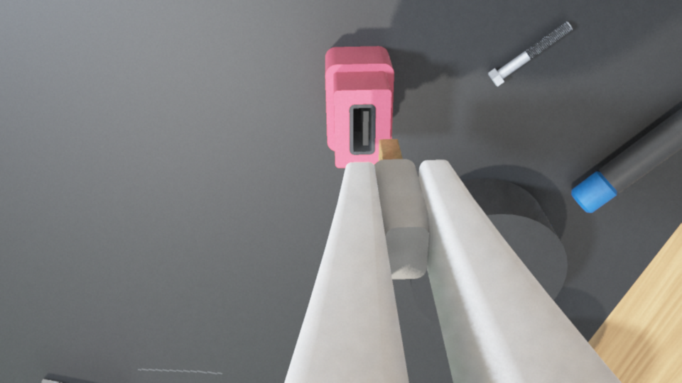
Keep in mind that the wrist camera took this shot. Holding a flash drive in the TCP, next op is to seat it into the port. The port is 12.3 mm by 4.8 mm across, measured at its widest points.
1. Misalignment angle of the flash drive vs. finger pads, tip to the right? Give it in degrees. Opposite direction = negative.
0
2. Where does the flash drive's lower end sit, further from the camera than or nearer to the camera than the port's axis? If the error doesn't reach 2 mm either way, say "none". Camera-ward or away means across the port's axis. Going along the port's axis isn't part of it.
further
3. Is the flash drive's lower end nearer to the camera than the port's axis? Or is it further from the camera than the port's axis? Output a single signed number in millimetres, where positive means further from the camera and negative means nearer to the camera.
+4.5
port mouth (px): (362, 130)
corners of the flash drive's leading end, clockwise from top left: (379, 138), (397, 138), (396, 181), (378, 182)
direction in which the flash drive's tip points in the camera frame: [-0.03, -0.53, 0.85]
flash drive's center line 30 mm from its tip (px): (402, 233)
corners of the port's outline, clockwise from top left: (352, 108), (372, 107), (371, 151), (353, 151)
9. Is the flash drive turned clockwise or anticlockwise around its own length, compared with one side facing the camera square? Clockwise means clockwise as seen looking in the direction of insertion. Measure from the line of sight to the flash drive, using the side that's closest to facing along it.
clockwise
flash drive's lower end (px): (387, 160)
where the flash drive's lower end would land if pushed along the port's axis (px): (384, 142)
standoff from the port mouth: 9.7 mm
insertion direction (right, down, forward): [-0.03, -0.53, 0.85]
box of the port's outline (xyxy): [352, 107, 372, 151]
